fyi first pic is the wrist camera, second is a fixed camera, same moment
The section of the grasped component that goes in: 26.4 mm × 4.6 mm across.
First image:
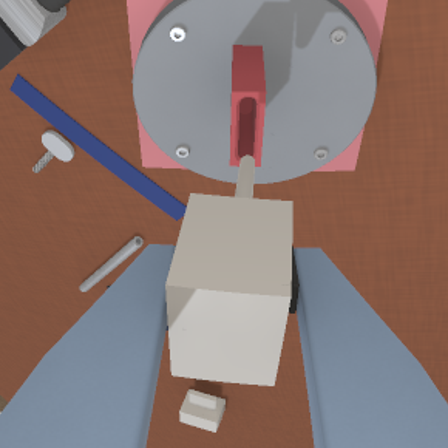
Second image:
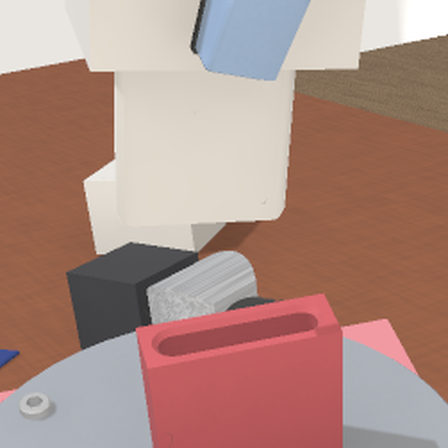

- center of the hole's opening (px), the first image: [247, 131]
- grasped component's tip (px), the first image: [246, 188]
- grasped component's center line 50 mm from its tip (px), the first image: [229, 311]
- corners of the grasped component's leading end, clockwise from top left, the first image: [241, 155], [255, 156], [251, 217], [237, 216]
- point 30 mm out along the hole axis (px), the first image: [247, 194]
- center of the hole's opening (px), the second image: [238, 329]
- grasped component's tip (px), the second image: [201, 216]
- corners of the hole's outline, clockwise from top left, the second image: [156, 334], [311, 305], [320, 324], [162, 355]
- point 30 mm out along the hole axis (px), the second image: [227, 171]
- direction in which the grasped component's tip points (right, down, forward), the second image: [-0.10, 0.81, 0.58]
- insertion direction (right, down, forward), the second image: [0.01, 0.74, 0.68]
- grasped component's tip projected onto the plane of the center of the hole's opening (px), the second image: [211, 333]
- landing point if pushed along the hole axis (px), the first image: [245, 141]

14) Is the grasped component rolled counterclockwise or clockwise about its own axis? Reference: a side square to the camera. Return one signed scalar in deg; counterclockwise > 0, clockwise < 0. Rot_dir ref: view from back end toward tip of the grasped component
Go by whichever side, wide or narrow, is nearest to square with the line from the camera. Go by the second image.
13

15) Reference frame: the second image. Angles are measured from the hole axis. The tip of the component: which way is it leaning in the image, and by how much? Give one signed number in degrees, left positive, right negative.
7°

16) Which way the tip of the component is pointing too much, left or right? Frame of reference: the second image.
It points too much to the left.

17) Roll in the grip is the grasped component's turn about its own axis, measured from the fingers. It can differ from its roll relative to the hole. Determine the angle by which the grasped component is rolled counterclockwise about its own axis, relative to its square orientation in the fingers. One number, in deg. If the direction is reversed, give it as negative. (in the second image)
0

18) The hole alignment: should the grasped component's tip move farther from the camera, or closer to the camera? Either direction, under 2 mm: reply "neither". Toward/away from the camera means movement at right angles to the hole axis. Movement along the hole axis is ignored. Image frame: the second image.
neither

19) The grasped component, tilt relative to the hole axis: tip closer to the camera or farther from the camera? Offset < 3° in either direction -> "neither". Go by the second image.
closer

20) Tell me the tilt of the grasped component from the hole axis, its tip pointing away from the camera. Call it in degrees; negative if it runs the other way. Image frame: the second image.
-6

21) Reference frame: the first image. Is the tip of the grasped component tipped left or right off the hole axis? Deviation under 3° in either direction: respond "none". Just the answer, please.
right
